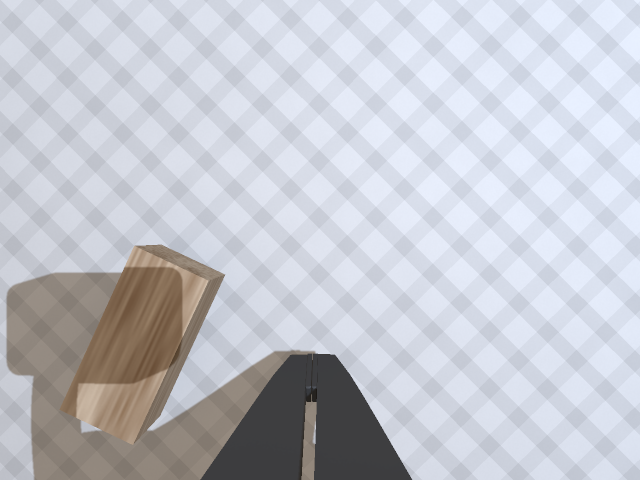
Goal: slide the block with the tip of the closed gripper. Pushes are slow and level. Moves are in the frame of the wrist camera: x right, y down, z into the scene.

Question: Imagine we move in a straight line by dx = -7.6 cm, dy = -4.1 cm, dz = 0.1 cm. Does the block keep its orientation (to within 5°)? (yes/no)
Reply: no
